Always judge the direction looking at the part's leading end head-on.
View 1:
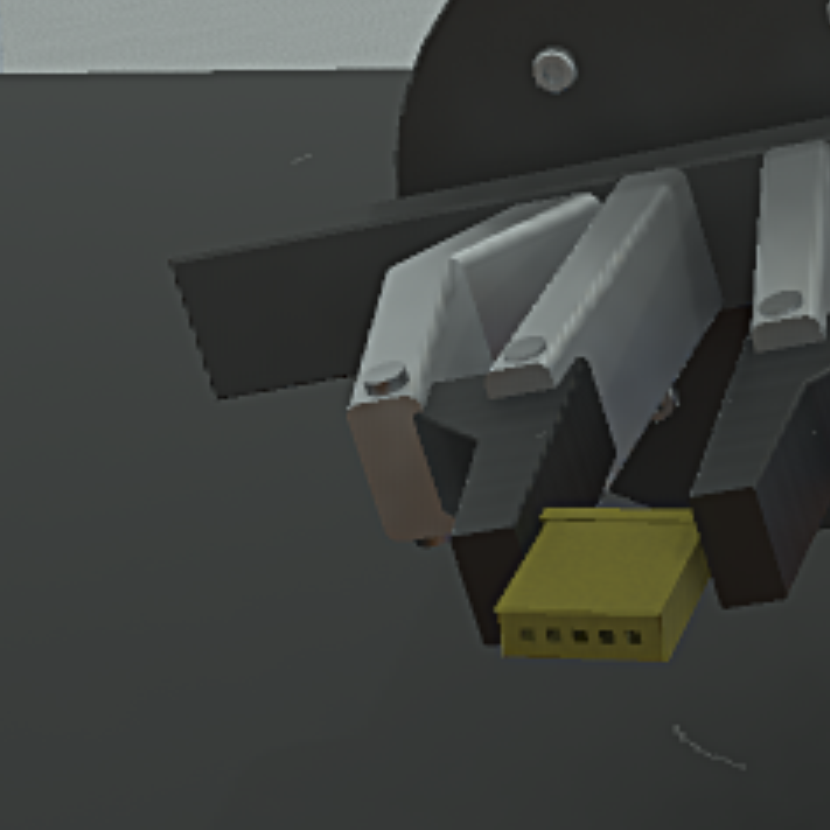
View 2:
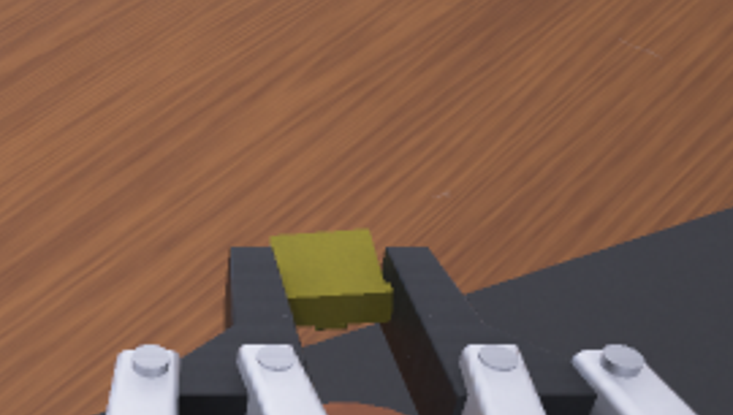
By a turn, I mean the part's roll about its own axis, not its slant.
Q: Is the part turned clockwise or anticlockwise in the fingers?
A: Clockwise

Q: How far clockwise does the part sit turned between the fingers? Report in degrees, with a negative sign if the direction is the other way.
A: 8
